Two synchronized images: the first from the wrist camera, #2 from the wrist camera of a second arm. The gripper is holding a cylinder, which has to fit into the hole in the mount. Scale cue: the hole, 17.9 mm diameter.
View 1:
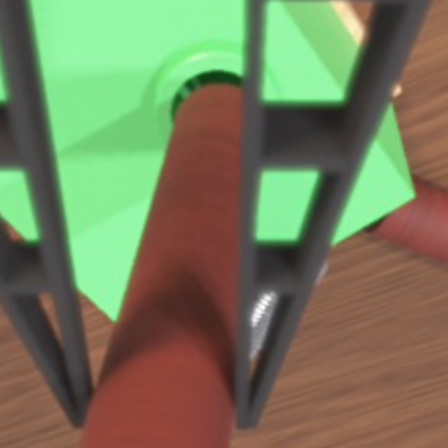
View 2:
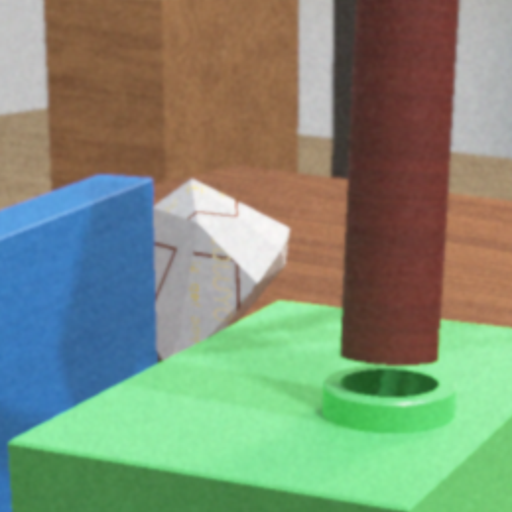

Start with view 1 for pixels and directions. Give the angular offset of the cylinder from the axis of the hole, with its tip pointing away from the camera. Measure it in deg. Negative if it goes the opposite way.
+5
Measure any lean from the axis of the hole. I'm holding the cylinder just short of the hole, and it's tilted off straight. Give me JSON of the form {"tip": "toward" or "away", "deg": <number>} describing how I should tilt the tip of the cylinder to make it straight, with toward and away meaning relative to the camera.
{"tip": "toward", "deg": 5}
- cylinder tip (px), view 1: (220, 130)
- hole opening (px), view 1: (217, 114)
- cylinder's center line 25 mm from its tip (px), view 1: (207, 193)
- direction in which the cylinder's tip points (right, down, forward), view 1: [0.09, -0.66, 0.75]
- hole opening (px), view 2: (389, 382)
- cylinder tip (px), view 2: (388, 357)
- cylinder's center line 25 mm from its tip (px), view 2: (396, 215)
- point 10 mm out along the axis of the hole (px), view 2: (390, 328)
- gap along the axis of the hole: 5 mm
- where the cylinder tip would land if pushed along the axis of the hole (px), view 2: (388, 384)
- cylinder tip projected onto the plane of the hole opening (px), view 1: (220, 117)
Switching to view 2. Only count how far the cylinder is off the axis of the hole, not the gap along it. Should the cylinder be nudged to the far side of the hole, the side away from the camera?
Yes
